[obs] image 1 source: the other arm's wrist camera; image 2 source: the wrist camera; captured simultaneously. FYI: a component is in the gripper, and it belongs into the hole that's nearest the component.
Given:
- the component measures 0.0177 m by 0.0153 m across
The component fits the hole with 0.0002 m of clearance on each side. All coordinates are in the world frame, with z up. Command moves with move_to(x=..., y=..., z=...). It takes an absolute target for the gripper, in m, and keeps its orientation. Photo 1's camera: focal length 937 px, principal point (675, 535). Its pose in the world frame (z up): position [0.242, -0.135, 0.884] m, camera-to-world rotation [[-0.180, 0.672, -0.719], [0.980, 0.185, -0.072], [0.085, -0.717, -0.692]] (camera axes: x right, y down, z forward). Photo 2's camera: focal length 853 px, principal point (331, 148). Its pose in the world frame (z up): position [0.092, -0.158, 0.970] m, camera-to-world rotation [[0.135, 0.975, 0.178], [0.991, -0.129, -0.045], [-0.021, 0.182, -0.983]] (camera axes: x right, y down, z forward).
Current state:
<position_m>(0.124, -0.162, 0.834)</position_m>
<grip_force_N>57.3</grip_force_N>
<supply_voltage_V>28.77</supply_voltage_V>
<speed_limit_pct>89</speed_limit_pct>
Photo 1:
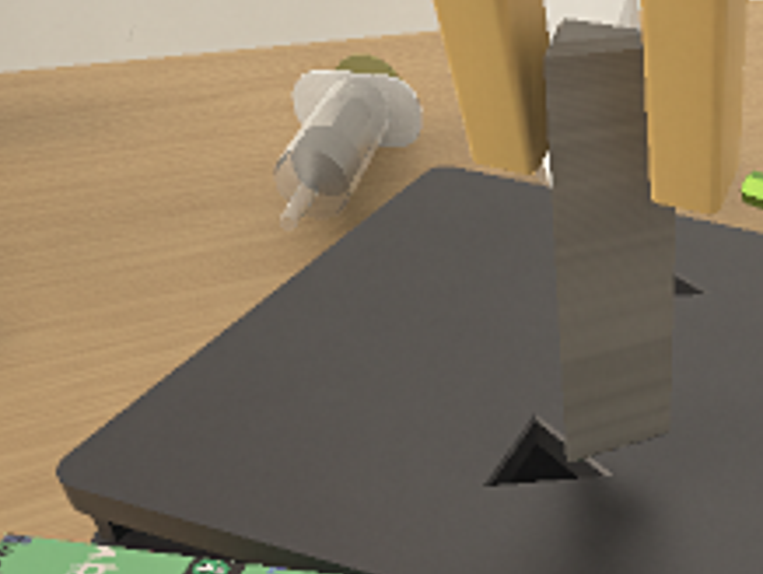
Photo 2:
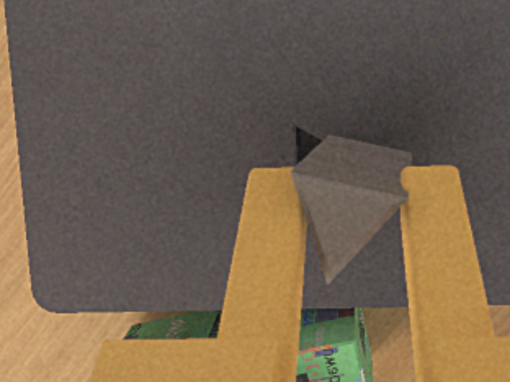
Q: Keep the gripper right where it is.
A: move_to(x=0.124, y=-0.162, z=0.834)
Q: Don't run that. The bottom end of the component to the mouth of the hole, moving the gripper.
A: move_to(x=0.124, y=-0.172, z=0.828)
